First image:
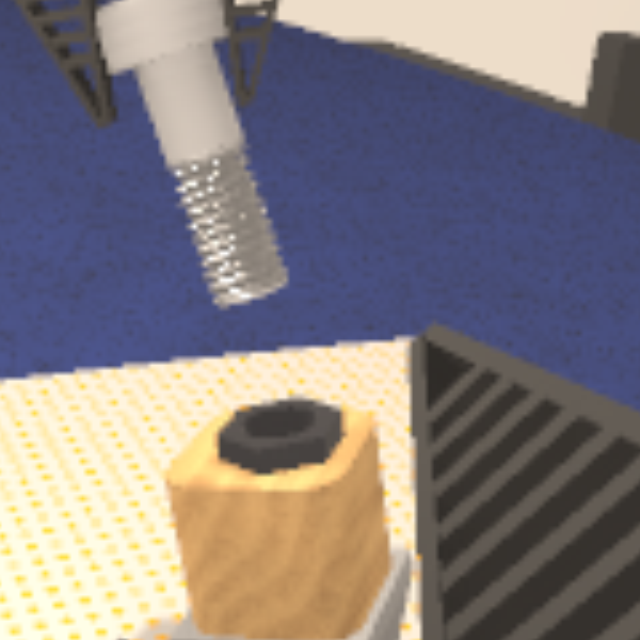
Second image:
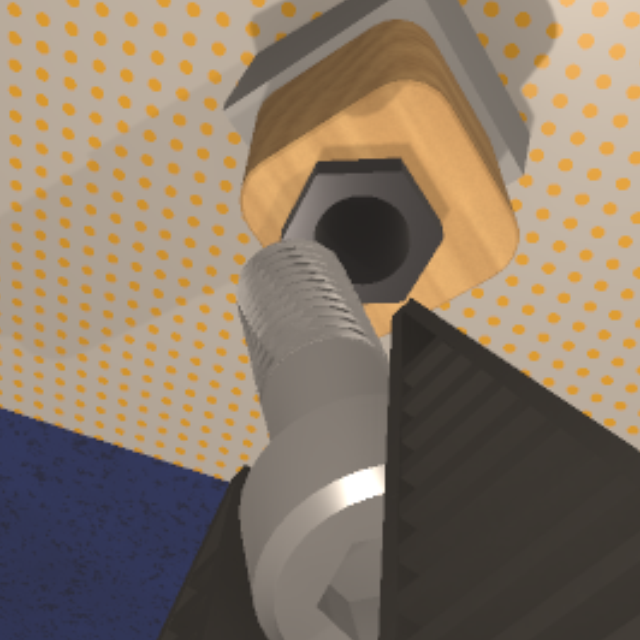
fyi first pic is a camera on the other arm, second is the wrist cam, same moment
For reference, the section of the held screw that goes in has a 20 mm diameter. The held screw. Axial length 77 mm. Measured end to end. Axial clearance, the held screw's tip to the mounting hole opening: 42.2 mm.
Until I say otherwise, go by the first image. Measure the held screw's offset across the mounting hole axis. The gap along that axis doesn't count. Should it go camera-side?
No.

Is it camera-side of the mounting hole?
Yes.

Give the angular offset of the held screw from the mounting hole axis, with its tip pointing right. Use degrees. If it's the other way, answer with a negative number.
9

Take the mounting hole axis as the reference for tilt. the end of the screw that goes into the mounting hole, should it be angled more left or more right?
left

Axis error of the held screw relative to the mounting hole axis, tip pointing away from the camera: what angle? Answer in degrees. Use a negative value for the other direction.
-7

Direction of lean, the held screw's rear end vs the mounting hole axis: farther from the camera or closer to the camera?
farther
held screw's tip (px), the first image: (252, 293)
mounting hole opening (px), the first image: (279, 422)
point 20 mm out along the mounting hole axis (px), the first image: (268, 353)
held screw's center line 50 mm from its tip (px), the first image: (188, 99)
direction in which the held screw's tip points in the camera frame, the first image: [0.30, 0.88, 0.36]
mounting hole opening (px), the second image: (361, 241)
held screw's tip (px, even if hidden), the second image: (291, 290)
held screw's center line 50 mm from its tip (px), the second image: (348, 450)
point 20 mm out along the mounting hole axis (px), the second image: (363, 286)
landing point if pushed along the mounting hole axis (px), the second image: (301, 191)
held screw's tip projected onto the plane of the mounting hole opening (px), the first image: (276, 448)

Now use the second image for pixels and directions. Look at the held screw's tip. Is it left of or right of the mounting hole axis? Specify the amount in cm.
left, 1.31 cm

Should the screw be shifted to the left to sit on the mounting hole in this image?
No
